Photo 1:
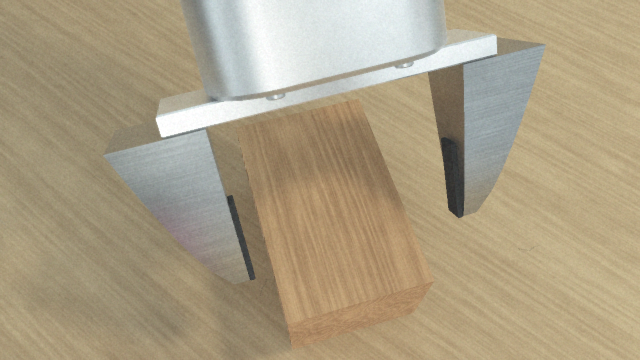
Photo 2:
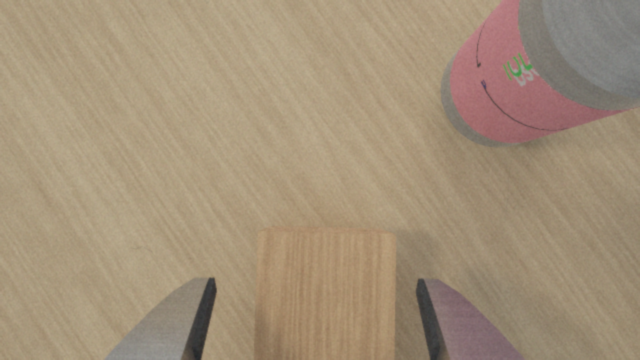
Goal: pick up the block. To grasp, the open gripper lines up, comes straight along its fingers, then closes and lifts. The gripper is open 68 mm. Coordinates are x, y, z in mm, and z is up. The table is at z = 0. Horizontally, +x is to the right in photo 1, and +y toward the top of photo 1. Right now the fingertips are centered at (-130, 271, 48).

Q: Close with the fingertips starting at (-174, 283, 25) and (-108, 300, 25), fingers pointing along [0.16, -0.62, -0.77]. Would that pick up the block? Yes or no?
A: Yes
